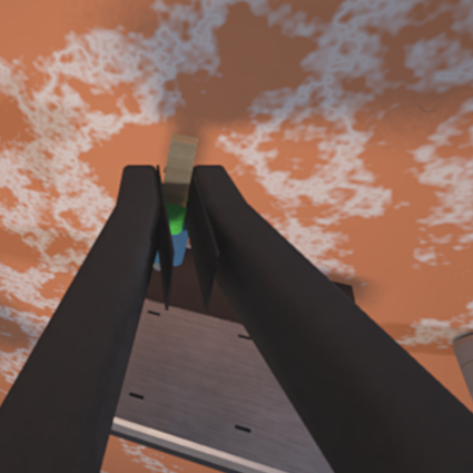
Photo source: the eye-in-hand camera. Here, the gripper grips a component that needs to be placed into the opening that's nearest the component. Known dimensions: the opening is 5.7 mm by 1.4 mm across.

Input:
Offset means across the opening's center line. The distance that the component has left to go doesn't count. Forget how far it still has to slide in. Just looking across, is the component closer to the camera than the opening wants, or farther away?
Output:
closer
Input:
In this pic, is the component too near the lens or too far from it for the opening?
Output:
Too near
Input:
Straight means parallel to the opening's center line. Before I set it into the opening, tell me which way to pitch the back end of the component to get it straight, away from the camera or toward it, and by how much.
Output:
Away from the camera by 6°
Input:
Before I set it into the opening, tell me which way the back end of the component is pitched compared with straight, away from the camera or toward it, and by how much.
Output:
Toward the camera by 6°
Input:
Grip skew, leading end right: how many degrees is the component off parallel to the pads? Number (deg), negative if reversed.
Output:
0
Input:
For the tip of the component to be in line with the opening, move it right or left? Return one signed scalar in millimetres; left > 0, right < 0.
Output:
-0.2
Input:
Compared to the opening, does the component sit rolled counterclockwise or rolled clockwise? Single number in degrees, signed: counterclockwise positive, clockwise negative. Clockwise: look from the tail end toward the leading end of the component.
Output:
0
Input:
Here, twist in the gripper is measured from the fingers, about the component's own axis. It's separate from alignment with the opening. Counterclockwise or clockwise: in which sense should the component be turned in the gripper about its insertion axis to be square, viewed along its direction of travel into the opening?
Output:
Counterclockwise
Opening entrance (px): [153, 313]
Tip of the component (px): [160, 269]
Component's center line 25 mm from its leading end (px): [167, 232]
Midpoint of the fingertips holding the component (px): [171, 191]
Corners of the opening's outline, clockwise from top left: [147, 309], [160, 313], [160, 316], [147, 312]
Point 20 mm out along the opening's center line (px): [158, 288]
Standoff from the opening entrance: 34.4 mm
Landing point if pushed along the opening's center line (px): [152, 315]
